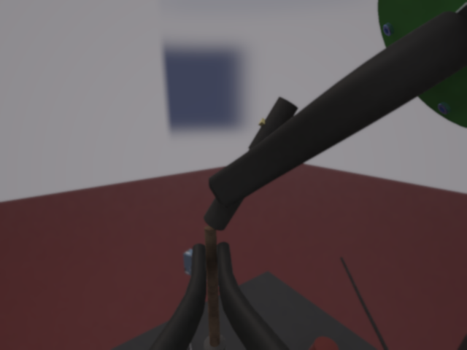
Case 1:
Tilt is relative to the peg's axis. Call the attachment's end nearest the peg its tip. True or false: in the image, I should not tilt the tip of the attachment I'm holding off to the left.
True
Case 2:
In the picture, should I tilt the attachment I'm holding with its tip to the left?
No
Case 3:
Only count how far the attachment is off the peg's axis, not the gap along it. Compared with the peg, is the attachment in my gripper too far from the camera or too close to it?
It's too close to the camera.
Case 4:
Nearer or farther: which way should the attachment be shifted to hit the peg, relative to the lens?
Farther
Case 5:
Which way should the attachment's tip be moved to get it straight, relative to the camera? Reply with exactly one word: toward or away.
toward
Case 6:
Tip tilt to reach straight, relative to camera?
7° toward the camera.
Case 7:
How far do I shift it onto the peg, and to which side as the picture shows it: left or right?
1.8 mm to the left
